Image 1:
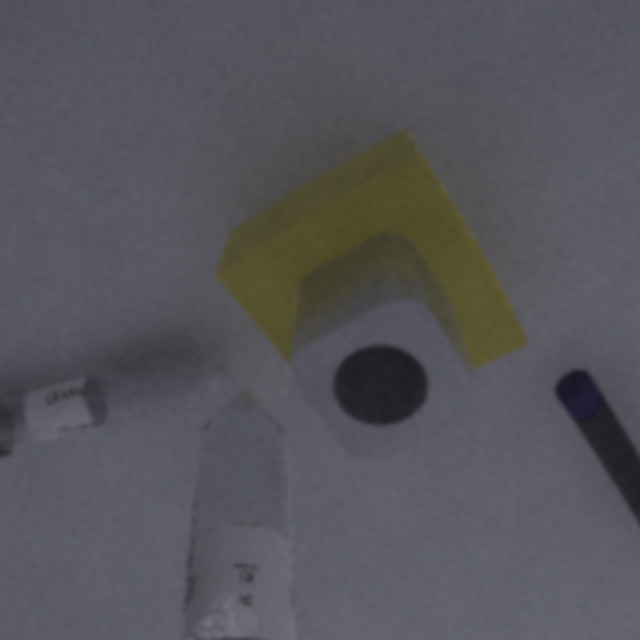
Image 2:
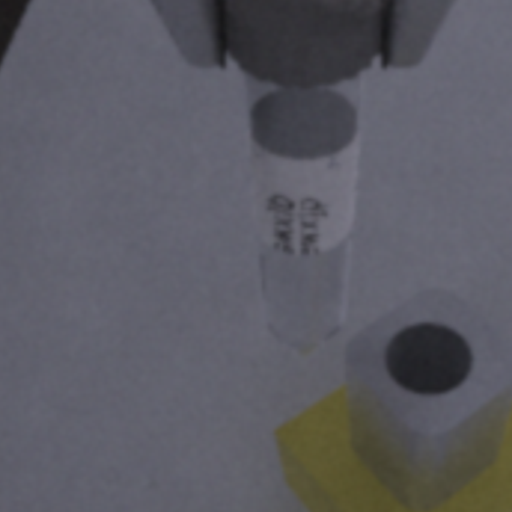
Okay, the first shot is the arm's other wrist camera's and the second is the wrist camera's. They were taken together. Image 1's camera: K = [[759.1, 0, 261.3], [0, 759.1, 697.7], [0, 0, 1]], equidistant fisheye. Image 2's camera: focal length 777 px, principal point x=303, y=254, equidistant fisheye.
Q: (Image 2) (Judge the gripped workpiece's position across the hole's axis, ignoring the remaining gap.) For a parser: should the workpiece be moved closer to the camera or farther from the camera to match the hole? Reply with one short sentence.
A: It should be moved farther from the camera.

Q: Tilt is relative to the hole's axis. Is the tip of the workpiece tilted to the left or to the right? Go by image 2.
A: The tip is tilted to the left.

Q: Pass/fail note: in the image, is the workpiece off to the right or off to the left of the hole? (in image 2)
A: Off to the left

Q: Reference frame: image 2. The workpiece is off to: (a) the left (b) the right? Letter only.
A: a

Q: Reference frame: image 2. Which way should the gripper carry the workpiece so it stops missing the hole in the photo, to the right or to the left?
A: It should carry it to the right.

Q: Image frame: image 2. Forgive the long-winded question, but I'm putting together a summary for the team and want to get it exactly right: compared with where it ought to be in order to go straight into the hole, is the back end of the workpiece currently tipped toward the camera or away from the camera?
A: Toward

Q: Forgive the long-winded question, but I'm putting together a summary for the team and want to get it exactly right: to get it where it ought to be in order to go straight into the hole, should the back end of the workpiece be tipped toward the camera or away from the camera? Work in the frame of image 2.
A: Away
